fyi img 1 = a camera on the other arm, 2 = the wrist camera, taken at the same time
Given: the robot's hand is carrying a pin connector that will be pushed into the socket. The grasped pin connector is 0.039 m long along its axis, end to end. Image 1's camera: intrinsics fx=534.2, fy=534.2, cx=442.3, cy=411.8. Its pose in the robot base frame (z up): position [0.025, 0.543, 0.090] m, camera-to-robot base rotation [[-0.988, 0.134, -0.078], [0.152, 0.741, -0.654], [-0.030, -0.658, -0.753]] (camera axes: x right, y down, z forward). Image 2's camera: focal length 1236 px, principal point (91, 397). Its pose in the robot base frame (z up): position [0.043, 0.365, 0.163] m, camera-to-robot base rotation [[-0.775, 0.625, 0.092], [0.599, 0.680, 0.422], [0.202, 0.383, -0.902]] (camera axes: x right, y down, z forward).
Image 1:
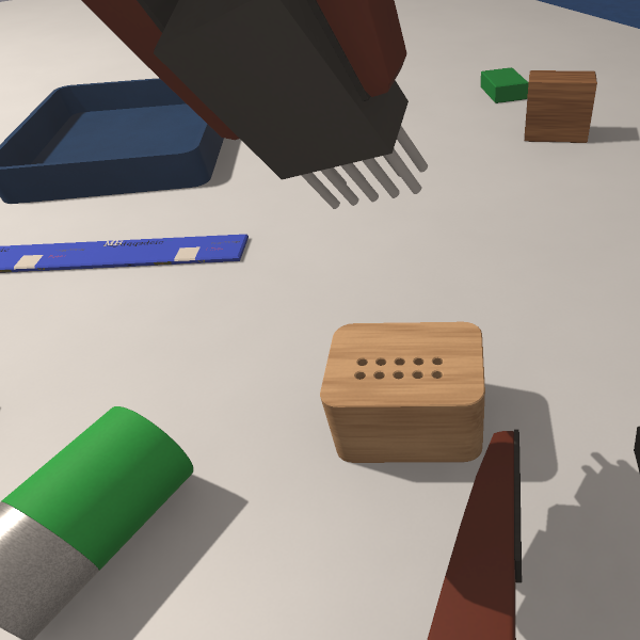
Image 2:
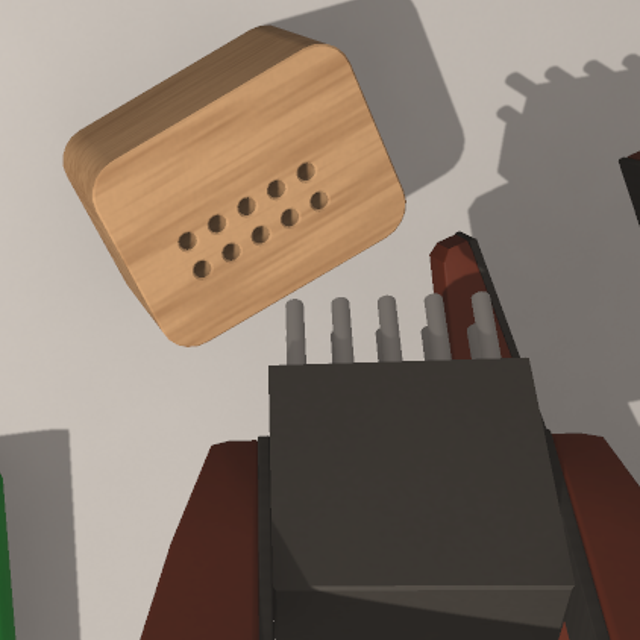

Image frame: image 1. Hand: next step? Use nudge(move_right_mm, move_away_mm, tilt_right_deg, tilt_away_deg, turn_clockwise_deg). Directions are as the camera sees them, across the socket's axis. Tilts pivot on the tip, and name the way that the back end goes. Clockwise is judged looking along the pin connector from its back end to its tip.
nudge(-0.2, -1.7, 28, 14, -19)
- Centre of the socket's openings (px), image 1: (399, 367)
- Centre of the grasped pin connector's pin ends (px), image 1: (378, 187)
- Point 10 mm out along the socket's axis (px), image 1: (395, 339)
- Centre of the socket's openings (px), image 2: (254, 221)
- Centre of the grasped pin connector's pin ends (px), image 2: (385, 317)
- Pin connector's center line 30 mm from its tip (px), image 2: (408, 538)
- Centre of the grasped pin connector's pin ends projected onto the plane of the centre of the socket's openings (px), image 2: (249, 211)
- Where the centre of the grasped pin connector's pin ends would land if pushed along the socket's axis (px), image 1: (399, 363)
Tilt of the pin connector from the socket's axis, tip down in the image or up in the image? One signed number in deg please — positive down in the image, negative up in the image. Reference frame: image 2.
-27
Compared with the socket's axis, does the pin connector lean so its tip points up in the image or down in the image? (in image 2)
Up
